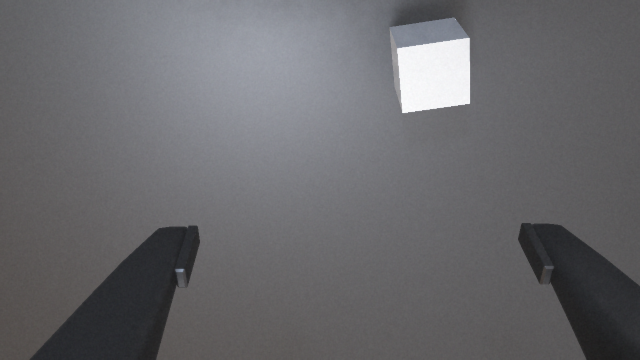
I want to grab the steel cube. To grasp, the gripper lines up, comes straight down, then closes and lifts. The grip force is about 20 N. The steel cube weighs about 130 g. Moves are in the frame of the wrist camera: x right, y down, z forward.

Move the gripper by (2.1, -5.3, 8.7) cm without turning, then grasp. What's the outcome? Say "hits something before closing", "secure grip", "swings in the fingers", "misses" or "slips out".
secure grip
